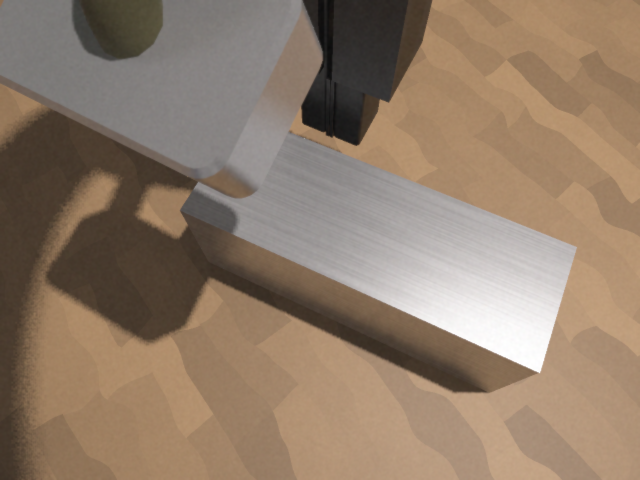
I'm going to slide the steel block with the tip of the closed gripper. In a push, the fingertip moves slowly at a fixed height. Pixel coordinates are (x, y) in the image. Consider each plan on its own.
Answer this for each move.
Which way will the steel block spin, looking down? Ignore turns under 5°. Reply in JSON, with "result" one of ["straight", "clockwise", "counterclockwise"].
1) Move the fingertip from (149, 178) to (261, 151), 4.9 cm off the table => {"result": "clockwise"}
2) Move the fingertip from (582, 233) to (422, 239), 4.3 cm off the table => {"result": "clockwise"}
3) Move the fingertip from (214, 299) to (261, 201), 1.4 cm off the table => {"result": "clockwise"}
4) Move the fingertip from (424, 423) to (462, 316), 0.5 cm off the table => {"result": "counterclockwise"}
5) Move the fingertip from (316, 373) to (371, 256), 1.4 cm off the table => {"result": "straight"}
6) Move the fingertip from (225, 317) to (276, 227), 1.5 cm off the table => {"result": "clockwise"}
